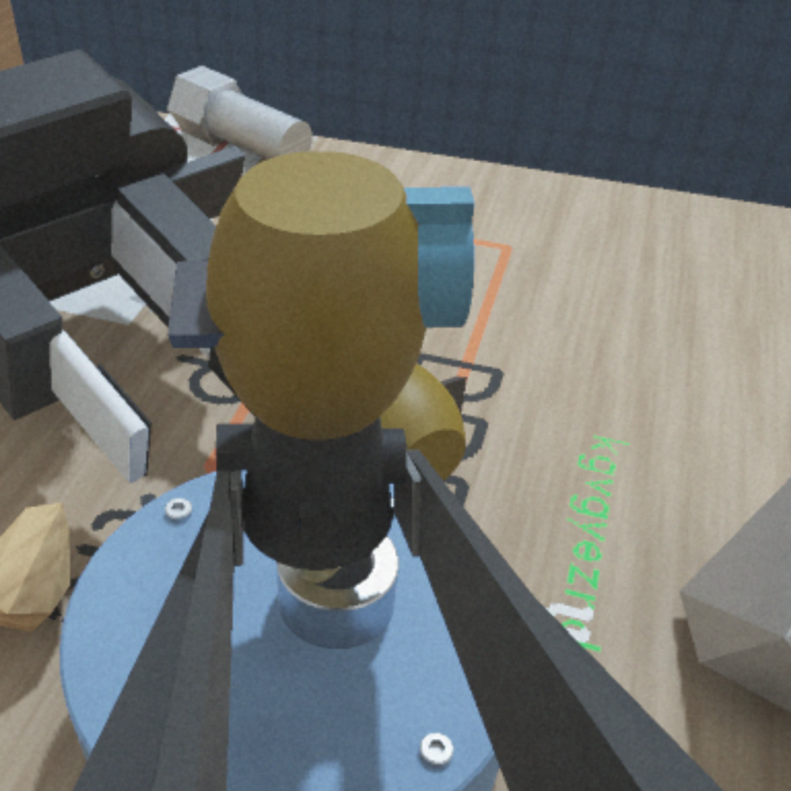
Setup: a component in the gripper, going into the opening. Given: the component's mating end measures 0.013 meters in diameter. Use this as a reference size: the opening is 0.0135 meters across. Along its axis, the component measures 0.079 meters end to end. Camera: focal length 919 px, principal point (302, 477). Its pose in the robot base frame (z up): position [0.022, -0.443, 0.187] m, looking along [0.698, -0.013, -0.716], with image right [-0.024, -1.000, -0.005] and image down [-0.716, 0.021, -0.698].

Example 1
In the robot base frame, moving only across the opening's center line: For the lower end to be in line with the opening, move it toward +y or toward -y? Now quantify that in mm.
-y, 4.3 mm
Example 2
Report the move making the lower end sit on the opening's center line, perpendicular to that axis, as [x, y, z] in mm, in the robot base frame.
[2.6, -4.3, 0.0]
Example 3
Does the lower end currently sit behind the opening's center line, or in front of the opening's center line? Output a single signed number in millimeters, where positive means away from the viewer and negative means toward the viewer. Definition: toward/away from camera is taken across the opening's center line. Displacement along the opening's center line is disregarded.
-2.9
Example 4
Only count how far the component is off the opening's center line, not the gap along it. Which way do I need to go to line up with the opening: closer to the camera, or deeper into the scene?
Deeper into the scene.
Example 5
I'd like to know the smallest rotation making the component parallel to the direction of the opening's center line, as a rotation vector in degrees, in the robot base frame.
[0, 0, 0]
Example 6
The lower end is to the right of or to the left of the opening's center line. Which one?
left
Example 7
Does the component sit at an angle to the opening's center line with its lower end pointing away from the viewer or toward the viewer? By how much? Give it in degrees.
0.0°
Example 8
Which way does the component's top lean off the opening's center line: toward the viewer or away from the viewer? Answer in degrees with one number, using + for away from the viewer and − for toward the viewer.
0.0
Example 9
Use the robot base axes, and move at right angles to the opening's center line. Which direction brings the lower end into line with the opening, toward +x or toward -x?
+x
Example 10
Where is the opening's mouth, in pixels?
(337, 559)
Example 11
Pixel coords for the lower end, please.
(316, 568)
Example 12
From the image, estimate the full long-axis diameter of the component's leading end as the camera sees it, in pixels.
35 px
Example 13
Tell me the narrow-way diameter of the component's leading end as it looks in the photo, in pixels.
28 px
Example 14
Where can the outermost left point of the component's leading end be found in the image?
(298, 568)
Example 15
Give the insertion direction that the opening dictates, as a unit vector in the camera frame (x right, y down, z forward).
[0.01, 0.70, 0.72]
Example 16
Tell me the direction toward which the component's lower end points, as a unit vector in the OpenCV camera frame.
[0.01, 0.70, 0.72]
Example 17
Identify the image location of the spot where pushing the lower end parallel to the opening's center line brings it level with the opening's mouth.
(316, 570)
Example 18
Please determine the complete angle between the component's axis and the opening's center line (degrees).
0.0°
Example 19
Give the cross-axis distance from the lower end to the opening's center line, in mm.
5.0 mm
